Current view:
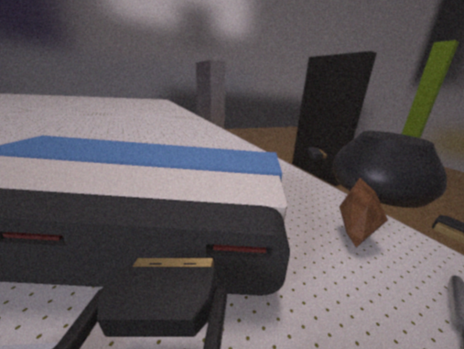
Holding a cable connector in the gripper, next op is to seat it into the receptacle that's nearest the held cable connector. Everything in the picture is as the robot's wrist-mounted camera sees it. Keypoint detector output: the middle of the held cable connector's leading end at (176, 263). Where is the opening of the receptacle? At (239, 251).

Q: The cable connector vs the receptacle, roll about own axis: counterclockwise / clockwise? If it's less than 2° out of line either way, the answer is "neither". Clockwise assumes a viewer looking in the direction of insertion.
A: Counterclockwise

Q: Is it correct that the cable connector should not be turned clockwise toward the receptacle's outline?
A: No

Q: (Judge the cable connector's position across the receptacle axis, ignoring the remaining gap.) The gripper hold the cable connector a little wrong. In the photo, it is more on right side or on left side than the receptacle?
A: Left side

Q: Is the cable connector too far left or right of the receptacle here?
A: left
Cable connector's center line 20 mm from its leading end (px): (154, 313)
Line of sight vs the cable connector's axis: 50°
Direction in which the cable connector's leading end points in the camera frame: [0.00, -0.39, 0.92]
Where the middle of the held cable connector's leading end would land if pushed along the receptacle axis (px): (184, 244)
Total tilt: 0°
